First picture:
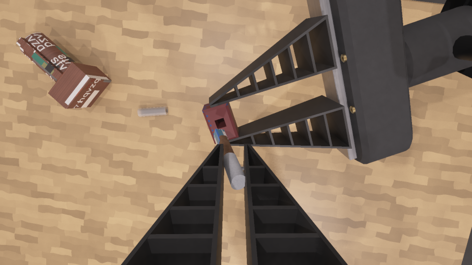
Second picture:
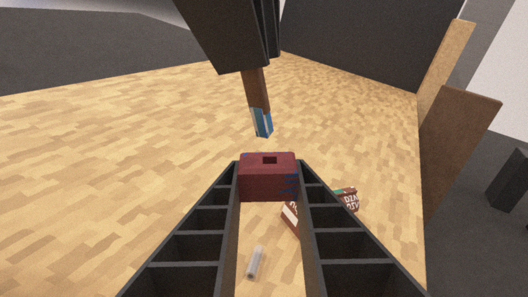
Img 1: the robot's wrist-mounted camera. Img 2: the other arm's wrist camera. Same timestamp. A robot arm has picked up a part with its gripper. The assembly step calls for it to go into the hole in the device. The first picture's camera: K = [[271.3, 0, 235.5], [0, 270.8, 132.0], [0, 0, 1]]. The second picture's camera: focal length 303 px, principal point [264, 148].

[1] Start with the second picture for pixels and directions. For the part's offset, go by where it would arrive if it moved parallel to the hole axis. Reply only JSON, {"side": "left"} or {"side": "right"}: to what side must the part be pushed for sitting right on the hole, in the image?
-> {"side": "right"}
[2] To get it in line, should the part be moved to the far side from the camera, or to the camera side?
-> To the camera side, 1.2 mm.
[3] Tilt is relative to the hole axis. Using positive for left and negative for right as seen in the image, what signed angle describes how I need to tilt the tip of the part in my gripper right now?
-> 8.7°
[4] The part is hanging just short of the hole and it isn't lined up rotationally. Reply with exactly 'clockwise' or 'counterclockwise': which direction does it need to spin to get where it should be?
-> counterclockwise
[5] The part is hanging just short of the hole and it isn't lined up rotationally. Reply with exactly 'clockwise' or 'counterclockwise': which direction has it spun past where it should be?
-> clockwise
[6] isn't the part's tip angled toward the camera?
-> no
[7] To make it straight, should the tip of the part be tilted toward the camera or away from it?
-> The tip should be tilted 10.8° toward the camera.
